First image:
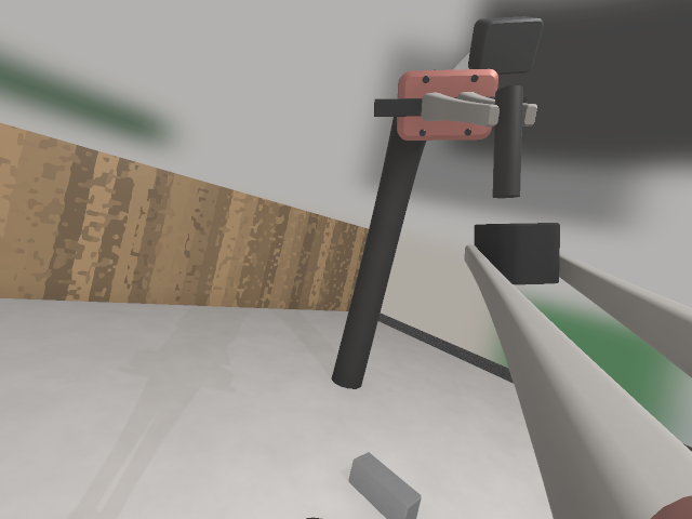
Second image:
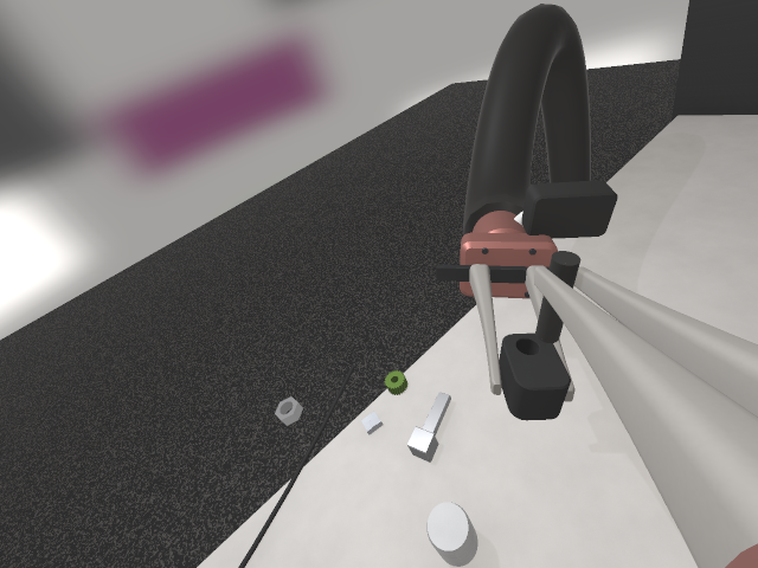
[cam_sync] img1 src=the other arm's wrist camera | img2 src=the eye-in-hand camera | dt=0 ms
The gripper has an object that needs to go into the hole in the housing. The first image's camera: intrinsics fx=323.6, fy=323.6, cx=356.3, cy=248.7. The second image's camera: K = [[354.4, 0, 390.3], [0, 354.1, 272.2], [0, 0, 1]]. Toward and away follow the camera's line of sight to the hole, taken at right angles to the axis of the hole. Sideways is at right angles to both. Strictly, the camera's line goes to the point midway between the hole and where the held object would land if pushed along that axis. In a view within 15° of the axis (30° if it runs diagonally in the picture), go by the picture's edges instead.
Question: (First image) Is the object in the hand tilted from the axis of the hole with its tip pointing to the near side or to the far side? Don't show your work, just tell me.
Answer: near side

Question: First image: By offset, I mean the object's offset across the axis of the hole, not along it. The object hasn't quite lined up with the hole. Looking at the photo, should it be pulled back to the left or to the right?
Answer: It should be pulled back to the right.

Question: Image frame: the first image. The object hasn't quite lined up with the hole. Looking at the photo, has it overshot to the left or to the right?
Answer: It has overshot to the left.

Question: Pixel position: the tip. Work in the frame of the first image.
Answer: (506, 196)

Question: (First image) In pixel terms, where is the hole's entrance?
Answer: (524, 223)

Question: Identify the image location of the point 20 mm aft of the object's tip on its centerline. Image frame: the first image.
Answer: (507, 145)

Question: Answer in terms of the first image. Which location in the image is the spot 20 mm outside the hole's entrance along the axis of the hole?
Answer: (525, 170)

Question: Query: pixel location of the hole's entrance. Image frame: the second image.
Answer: (527, 346)

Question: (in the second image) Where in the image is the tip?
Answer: (547, 334)

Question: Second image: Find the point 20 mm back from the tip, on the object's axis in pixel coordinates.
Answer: (555, 300)

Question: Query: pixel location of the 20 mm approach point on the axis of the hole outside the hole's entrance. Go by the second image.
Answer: (535, 314)

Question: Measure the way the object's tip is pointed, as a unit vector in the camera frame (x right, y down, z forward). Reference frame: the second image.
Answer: [0.09, 0.81, 0.59]

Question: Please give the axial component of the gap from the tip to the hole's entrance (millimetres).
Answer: 10.6

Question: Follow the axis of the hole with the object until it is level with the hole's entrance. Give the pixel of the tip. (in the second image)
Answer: (543, 351)

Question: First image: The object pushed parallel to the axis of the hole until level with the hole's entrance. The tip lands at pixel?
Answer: (505, 223)

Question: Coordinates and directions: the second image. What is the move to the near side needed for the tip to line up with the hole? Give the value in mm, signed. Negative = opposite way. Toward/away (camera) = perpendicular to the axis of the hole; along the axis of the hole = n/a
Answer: -0.5

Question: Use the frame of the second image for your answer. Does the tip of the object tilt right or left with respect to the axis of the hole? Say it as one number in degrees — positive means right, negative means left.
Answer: 1
